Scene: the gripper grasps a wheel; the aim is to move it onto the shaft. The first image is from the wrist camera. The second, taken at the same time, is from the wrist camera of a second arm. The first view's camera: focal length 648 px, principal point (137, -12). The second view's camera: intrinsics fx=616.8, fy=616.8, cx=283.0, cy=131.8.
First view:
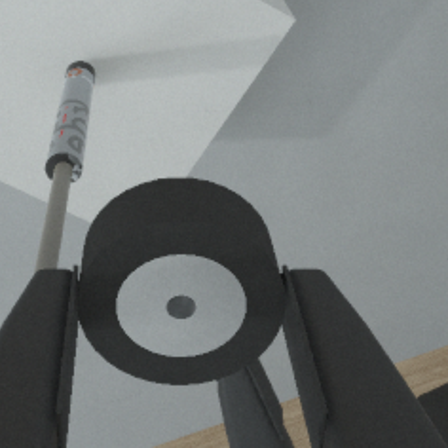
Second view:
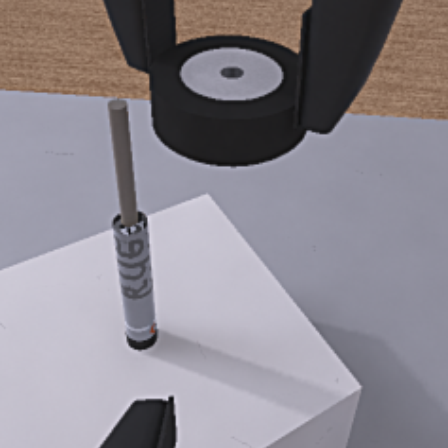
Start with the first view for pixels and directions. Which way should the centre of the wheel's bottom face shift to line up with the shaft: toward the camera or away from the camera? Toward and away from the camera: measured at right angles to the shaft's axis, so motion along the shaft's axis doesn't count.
Away
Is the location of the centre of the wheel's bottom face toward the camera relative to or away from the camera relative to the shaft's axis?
Toward
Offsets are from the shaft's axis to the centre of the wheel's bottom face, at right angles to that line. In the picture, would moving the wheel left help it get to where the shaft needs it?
Yes
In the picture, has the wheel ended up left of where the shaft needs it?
No
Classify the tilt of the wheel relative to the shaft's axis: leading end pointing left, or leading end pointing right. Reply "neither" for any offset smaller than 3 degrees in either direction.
neither
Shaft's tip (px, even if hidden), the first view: (42, 287)
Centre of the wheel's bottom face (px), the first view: (177, 255)
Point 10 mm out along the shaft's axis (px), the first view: (36, 324)
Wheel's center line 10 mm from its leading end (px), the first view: (179, 290)
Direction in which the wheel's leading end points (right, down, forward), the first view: [0.01, -0.32, 0.95]
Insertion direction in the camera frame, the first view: [0.00, -0.33, 0.94]
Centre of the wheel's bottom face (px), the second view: (231, 119)
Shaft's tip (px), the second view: (117, 104)
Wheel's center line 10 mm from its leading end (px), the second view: (231, 87)
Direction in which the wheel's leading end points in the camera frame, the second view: [-0.07, 0.81, 0.59]
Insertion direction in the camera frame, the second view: [-0.07, 0.80, 0.60]
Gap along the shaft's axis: 0.6 mm
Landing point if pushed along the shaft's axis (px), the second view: (231, 121)
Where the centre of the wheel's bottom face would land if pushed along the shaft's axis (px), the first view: (177, 253)
